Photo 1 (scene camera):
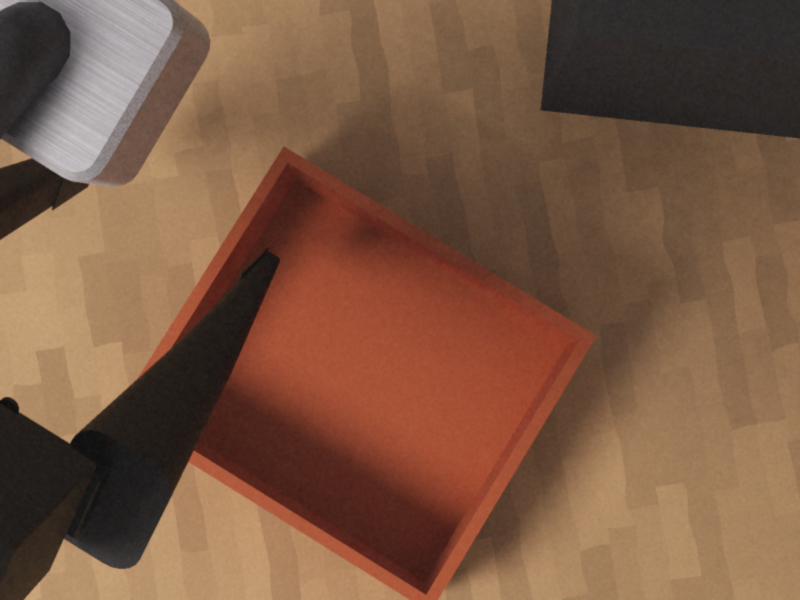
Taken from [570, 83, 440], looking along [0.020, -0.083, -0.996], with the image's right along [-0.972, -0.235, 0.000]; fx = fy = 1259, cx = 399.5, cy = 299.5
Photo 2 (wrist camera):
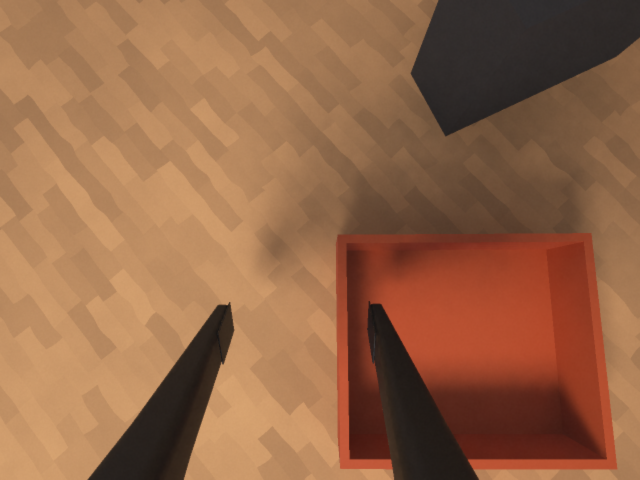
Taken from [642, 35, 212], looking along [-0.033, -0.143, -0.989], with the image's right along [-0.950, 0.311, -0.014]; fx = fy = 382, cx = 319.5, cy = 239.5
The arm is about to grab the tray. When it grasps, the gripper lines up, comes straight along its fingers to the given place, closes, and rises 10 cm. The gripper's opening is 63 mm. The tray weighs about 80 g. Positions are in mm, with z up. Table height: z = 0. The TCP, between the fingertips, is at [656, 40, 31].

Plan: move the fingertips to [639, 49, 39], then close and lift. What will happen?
The fingers miss it, and close on air.

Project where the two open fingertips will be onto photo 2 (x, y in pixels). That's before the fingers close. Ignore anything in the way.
[269, 324] and [412, 323]

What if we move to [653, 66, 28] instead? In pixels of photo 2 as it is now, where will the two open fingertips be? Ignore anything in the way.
[256, 369] and [392, 368]

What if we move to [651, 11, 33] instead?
[223, 255] and [357, 254]

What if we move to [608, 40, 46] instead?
[331, 283] and [477, 281]

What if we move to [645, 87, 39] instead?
[283, 415] and [431, 415]
